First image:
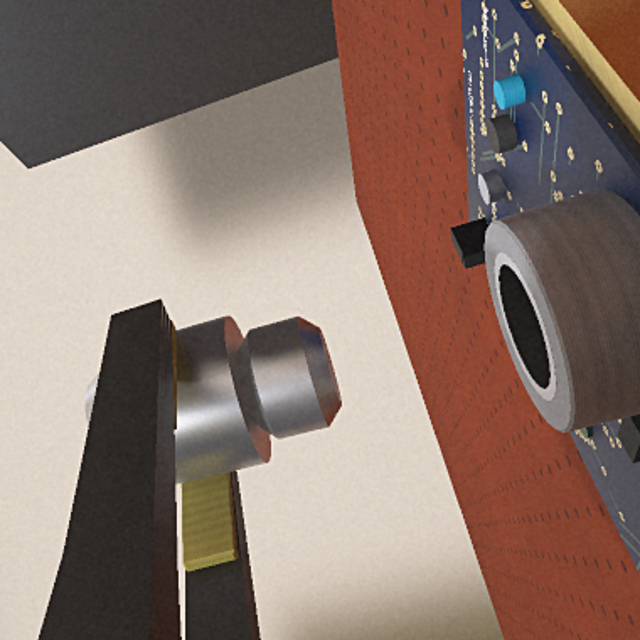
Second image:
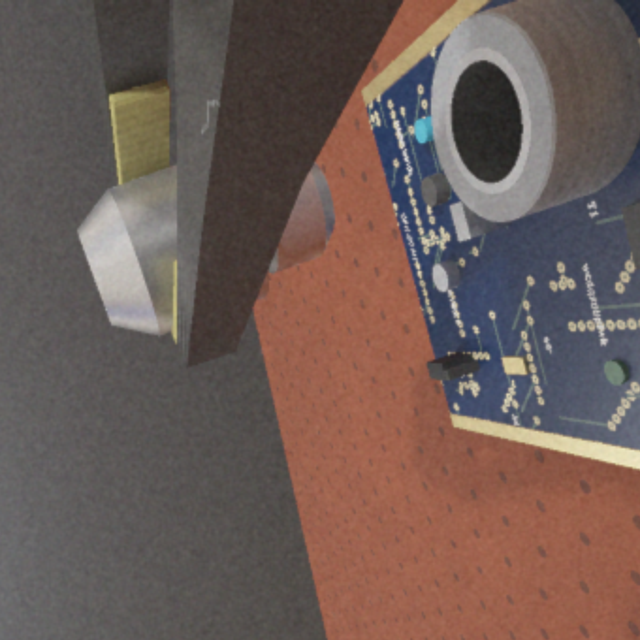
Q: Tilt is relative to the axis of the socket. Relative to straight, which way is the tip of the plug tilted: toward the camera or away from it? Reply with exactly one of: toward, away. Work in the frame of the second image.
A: toward
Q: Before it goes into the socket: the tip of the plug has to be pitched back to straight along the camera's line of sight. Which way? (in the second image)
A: Away from the lens
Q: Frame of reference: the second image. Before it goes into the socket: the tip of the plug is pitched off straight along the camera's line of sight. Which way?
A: Toward the lens
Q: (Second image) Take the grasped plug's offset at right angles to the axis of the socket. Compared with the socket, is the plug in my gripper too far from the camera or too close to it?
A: It's too far from the camera.
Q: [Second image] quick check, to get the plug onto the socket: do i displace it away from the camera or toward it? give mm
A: toward the camera, 3.7 mm
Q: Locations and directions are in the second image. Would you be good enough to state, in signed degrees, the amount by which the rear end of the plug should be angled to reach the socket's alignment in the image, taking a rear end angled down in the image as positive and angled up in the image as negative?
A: -2°
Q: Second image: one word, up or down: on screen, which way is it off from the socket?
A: down
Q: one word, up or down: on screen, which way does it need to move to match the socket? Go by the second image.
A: up
